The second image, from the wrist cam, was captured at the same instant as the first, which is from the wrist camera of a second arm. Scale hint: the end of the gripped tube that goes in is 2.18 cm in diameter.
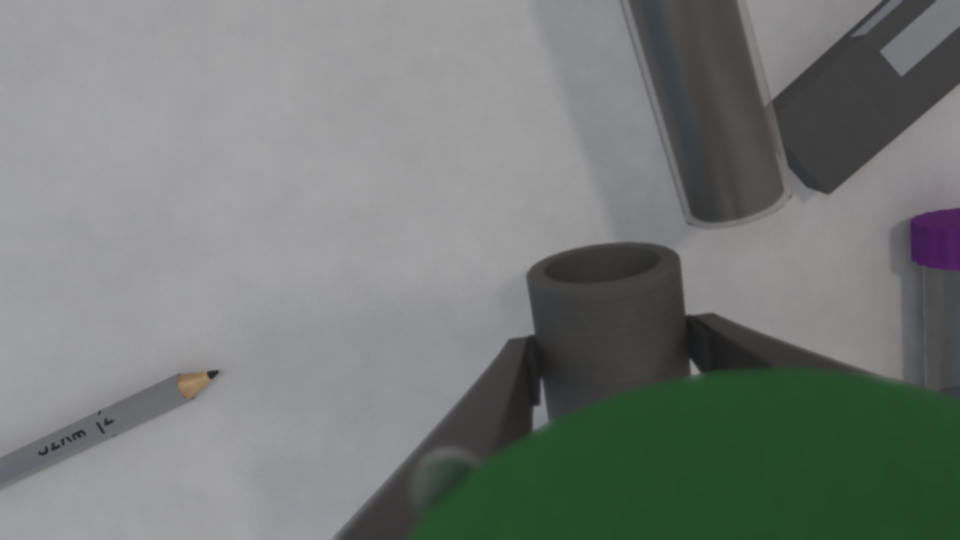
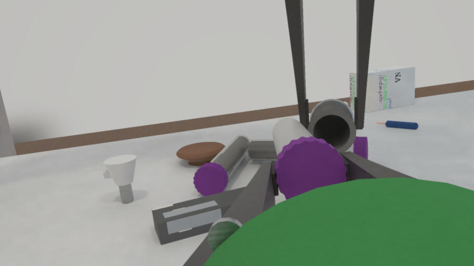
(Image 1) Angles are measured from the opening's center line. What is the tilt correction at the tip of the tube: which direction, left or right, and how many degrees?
Left, 10°
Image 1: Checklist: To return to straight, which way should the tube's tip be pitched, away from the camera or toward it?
The tip should be pitched 4° toward the camera.
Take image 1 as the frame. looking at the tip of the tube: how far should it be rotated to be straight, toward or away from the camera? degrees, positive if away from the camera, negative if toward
-4°
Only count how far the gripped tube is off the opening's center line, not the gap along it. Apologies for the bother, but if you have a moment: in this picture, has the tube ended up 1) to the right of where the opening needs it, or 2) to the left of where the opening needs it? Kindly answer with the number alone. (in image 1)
1
